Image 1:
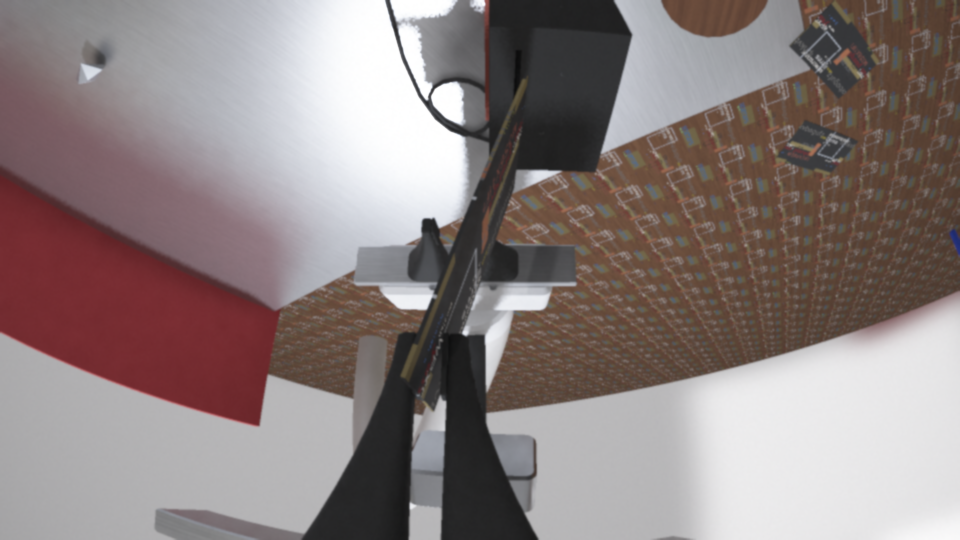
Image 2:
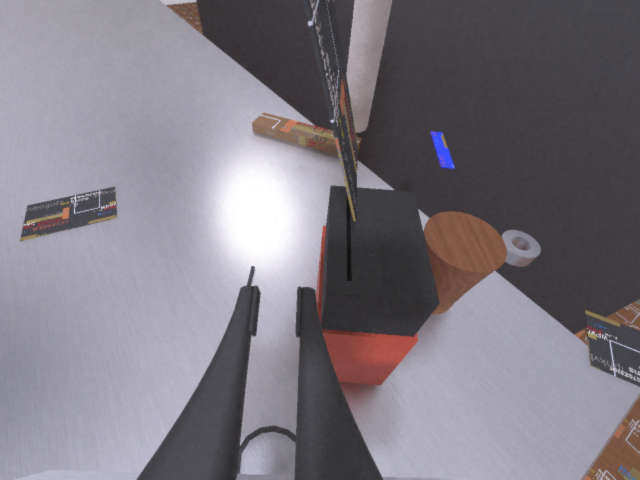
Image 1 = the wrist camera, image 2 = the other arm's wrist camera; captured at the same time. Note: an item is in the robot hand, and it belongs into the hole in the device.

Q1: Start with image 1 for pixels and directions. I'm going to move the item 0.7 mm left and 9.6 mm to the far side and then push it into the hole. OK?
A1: Not yet. Tilt the item's back end 17° right, pivoting on its leading end. Then make that move, and guide it straight in.
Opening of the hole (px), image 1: [515, 110]
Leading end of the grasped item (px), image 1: [519, 138]
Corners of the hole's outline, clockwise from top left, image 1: [515, 50], [521, 50], [514, 159], [509, 158]
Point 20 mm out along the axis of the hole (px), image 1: [517, 145]
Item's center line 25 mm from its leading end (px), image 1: [497, 196]
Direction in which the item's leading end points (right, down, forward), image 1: [0.31, -0.86, 0.41]
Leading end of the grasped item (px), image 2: [356, 179]
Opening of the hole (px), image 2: [348, 234]
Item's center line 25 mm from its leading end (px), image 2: [347, 130]
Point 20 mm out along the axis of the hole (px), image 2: [354, 204]
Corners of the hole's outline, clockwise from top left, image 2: [346, 197], [350, 197], [351, 280], [347, 280]
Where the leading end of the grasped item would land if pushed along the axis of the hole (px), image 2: [348, 220]
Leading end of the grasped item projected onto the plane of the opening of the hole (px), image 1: [516, 90]
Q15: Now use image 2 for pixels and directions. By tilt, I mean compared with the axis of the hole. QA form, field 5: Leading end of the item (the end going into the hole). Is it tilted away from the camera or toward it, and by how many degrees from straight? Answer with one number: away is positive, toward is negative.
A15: 6°
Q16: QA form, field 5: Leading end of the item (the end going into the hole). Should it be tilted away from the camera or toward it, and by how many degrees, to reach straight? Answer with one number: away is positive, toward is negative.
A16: -6°
